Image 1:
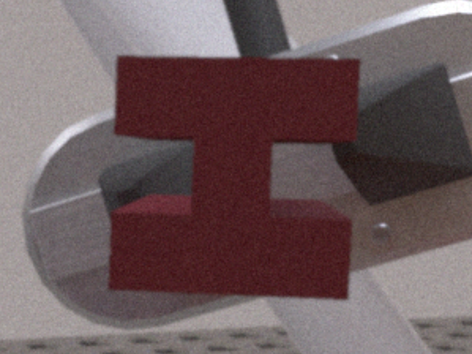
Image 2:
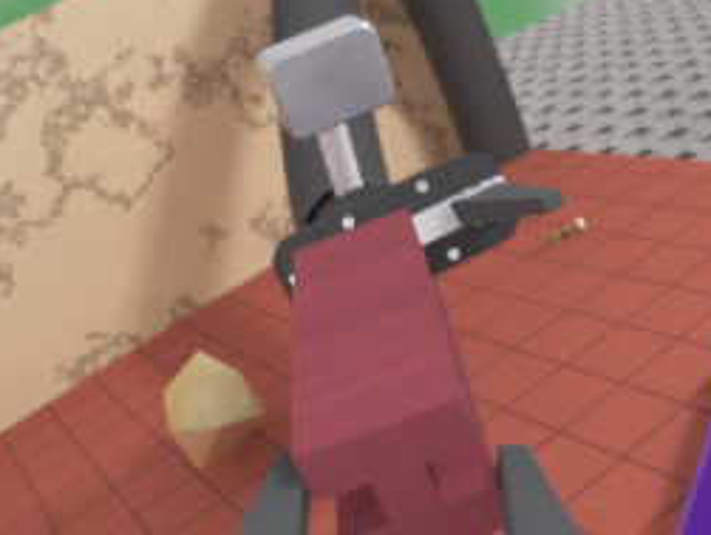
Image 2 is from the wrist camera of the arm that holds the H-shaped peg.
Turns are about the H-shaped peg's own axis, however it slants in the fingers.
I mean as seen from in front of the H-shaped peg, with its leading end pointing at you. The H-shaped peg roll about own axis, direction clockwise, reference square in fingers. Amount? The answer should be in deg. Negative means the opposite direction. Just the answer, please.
19
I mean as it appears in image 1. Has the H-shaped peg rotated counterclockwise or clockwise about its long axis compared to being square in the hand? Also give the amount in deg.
19° clockwise
